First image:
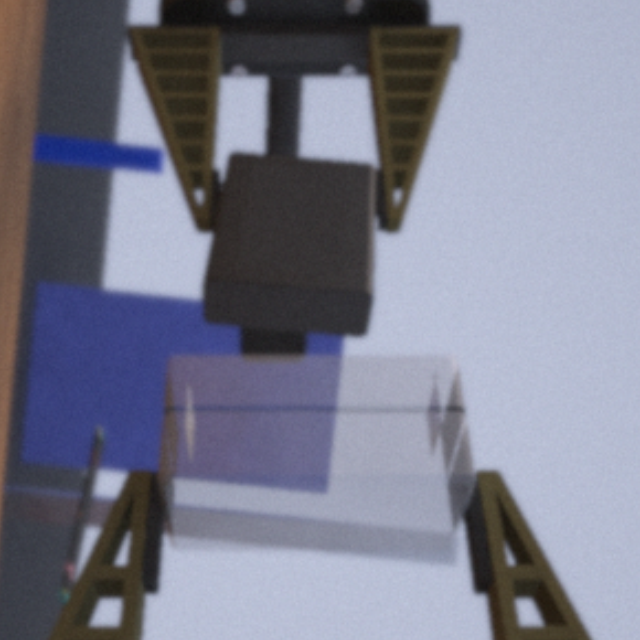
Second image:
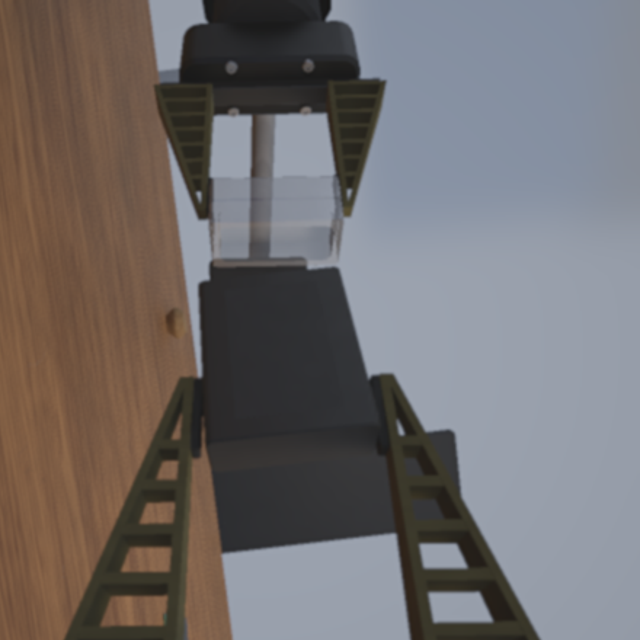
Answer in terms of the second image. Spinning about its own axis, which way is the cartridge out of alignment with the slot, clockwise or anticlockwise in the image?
It's out anticlockwise.
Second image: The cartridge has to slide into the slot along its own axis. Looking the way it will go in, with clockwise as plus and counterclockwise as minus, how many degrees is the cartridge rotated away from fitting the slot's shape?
-2°
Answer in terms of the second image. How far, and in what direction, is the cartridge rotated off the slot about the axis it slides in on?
2 degrees counterclockwise
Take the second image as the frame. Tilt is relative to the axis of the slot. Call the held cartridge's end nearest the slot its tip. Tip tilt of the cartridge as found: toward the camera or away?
As found, the tip is tilted 4° away from the camera.
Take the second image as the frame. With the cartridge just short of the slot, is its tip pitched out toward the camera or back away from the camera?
Back away from the camera
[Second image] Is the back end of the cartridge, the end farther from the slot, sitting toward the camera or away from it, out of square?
Toward the camera
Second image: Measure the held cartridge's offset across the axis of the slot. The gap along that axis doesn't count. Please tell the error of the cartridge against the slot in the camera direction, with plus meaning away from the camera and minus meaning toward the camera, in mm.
-29 mm
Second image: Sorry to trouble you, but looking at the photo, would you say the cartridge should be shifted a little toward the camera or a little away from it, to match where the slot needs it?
away
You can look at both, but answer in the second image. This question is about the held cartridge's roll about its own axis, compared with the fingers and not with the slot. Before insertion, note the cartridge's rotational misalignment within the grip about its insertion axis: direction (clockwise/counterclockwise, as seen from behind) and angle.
Counterclockwise, 3°
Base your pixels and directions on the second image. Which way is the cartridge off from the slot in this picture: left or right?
left
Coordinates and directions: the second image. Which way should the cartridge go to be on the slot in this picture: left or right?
right
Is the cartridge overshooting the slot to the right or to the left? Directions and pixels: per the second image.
left
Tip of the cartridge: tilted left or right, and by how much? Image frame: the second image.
Left by 5°
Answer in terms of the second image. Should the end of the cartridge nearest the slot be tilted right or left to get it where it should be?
right
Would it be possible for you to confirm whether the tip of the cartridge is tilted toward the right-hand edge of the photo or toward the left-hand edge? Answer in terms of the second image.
It is tilted toward the left-hand edge.
